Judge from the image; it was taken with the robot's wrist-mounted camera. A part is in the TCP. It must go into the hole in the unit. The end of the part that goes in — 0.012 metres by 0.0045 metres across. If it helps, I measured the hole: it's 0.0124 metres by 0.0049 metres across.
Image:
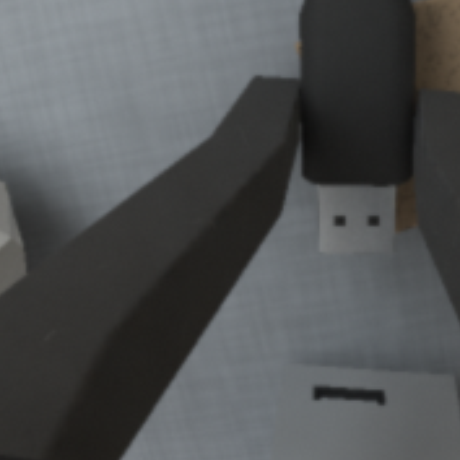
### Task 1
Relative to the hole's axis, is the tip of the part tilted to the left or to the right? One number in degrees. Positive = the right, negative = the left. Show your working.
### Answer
Tip at (356, 249)
30 mm back along its center line: (357, 64)
If it were straight, that would be at (372, 64)
The difference has a component of 14.6 px to the left
At about 6.62 px/mm, that's 14.6 / 6.62 = 2.2 mm
Its rear end leans asin(2.2 / 30) = 4° that way, so its tip points to the right
Answer: 4
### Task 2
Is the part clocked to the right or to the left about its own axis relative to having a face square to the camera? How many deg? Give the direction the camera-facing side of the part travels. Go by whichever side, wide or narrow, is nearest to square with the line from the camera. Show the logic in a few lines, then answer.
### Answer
Across its tip, its midline runs from (319, 248) to (394, 249)
Square to the camera, that would run from (319, 249) to (394, 249)
So it's rolled about 1° to the left
Answer: 1° left
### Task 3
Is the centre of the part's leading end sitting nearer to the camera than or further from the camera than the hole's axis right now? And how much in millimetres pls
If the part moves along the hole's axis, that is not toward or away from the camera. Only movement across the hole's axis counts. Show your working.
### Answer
Tip at (356, 249), hole at (349, 395)
Gap along the axis ≈ 26.9 mm
Pushed straight in, it lands at (343, 393)
Its miss has a component of 0.9 px further from the camera
Scale that way ≈ 2.94 px/mm
Offset = 0.9 / 2.94 = 0.3 mm
Answer: 0.3 mm further
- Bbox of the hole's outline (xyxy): [312, 385, 385, 405]
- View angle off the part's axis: 68°
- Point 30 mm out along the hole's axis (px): (364, 232)
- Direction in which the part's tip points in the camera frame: [0.02, 0.95, 0.32]
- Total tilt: 4°
